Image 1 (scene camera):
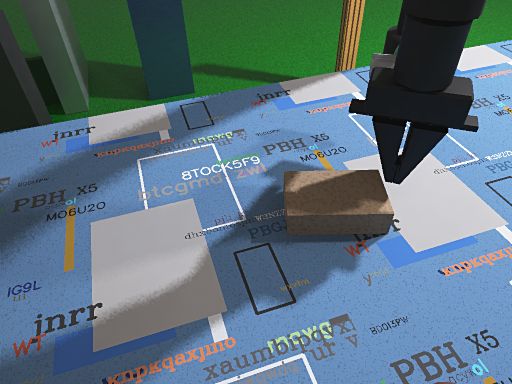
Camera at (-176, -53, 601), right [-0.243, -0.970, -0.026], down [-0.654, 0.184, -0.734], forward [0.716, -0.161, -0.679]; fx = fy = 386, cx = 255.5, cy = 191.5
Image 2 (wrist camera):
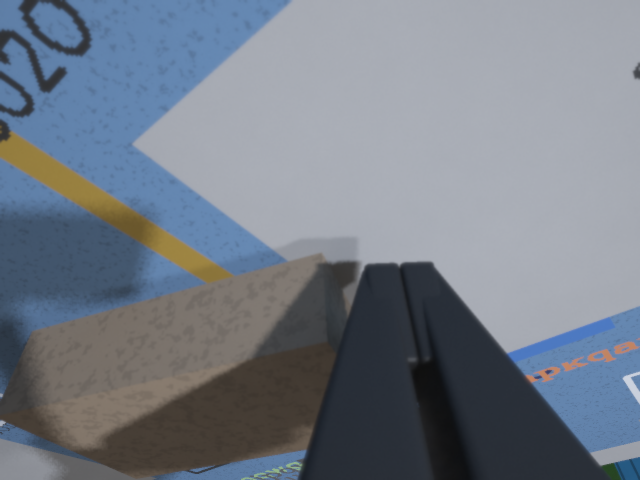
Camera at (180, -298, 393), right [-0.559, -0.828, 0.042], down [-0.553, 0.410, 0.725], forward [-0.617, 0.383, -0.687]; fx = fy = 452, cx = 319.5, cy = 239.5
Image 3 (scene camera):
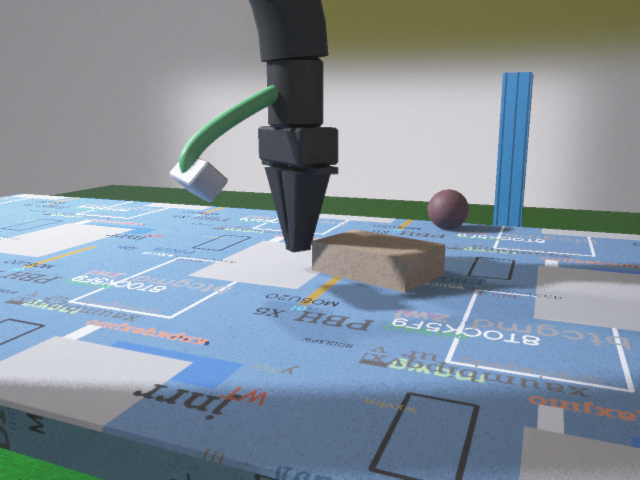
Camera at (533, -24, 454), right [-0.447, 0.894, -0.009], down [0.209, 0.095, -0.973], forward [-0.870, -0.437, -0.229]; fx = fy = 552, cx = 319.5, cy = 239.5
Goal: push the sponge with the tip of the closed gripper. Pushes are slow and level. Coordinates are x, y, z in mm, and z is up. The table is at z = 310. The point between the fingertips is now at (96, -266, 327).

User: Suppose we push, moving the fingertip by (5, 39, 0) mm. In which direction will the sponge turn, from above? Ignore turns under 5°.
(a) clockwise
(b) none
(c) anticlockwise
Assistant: c

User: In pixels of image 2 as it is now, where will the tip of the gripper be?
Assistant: (256, 332)

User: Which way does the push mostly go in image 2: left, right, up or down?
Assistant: left

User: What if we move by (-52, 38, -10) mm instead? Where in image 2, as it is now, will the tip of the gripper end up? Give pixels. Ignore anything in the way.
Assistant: (361, 373)

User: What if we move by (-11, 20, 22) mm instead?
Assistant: (355, 411)

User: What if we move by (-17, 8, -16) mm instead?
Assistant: (386, 283)
